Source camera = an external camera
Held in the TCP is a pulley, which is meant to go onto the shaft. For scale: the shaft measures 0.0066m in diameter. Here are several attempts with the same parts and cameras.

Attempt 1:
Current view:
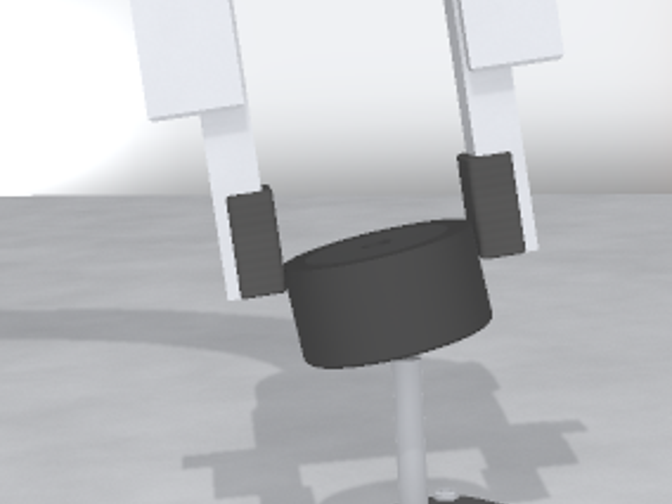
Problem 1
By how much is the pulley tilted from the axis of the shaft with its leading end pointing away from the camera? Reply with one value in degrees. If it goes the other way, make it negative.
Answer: 1

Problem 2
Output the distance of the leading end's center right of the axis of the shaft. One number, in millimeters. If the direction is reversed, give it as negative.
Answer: -1

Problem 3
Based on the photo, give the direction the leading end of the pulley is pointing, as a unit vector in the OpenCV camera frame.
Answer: [0.23, 0.97, 0.03]

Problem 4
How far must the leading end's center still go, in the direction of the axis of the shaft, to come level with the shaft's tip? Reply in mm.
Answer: 4 mm

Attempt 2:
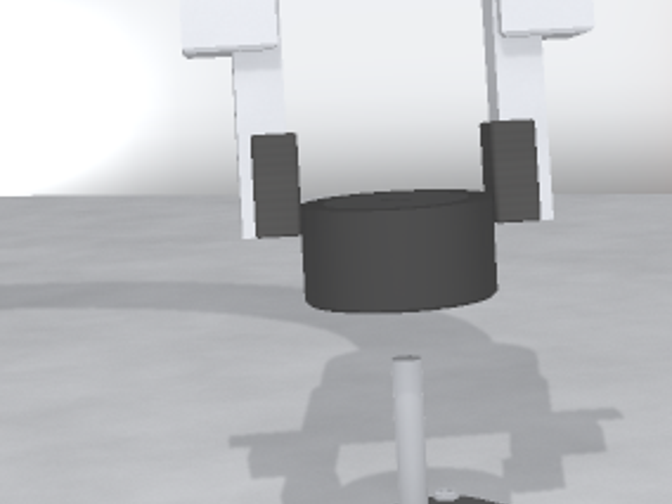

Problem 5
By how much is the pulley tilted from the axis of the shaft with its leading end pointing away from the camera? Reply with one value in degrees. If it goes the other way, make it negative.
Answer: 0

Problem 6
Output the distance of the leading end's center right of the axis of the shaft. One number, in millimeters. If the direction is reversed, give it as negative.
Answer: 0

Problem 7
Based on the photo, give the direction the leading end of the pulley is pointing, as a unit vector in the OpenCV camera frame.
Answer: [0.06, 1.00, 0.02]

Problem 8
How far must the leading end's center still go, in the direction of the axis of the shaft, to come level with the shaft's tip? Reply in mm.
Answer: 13 mm

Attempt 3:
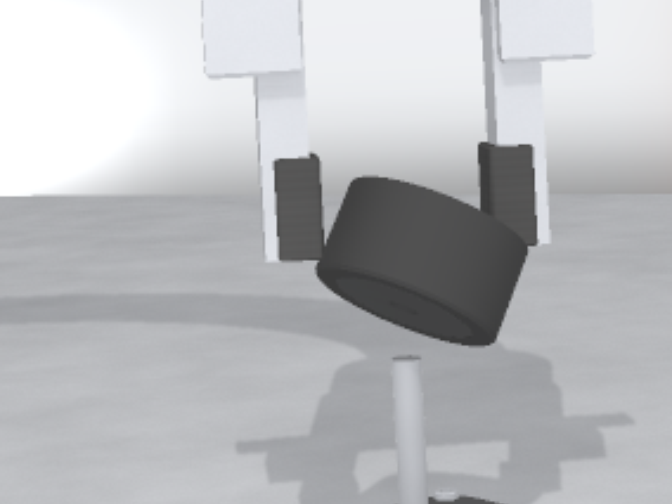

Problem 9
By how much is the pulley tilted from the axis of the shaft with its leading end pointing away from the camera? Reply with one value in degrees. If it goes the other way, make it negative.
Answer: -22

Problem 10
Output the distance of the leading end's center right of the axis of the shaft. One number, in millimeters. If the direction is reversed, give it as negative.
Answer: 0

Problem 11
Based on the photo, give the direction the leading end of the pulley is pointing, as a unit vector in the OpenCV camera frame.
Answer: [-0.37, 0.87, -0.32]

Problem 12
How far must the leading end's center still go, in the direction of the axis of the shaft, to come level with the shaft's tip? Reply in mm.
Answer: 11 mm

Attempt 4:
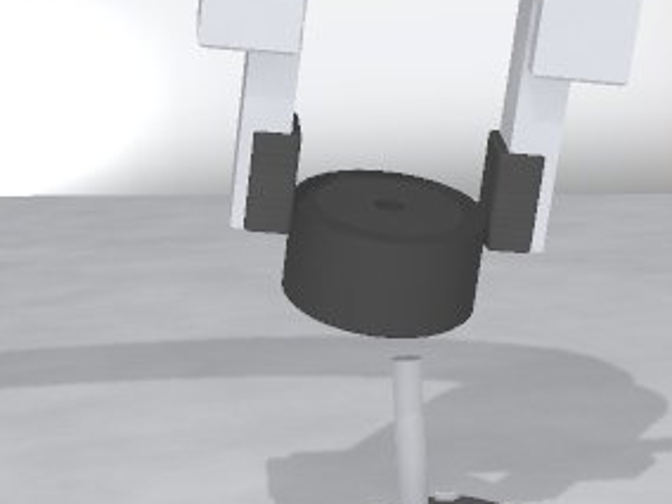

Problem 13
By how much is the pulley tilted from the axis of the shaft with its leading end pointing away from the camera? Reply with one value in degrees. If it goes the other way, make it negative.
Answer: 16

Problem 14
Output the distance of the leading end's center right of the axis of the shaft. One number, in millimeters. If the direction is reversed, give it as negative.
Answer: -6

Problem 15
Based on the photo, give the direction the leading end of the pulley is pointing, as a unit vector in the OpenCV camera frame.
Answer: [-0.12, 0.95, 0.28]

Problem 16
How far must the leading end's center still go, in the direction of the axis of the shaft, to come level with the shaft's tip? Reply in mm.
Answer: 14 mm

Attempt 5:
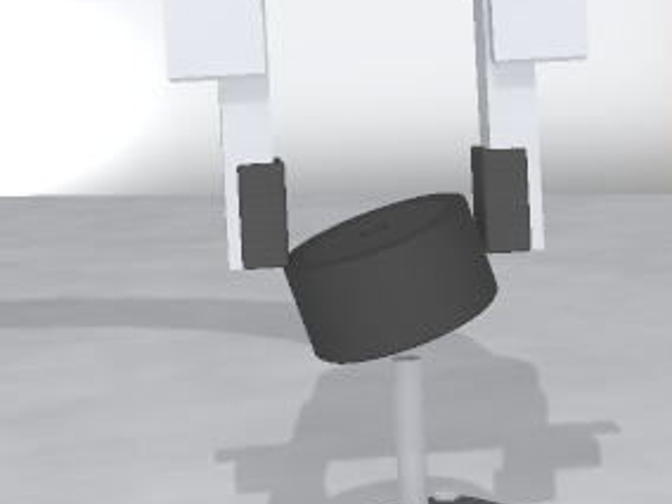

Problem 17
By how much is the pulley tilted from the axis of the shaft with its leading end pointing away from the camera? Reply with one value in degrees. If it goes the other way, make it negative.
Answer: 7

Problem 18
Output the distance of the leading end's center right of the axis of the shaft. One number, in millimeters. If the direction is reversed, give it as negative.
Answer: 1

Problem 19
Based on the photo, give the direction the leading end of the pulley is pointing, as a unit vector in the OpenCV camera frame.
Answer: [0.34, 0.93, 0.12]

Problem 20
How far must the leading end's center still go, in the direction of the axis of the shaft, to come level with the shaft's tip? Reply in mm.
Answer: 8 mm

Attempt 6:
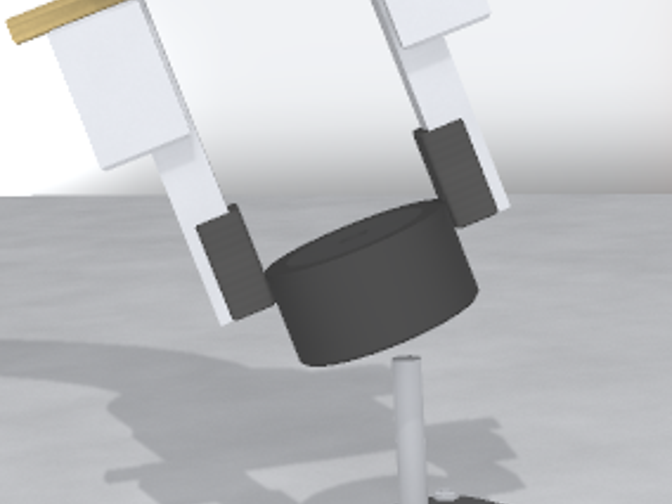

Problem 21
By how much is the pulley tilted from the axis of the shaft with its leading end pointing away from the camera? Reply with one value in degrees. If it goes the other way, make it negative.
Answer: 2

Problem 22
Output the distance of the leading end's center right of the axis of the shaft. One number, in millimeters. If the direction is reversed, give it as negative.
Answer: -3

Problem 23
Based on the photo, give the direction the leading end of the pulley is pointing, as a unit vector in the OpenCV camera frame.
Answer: [0.37, 0.93, 0.05]

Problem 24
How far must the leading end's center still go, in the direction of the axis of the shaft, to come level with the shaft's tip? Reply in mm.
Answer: 7 mm
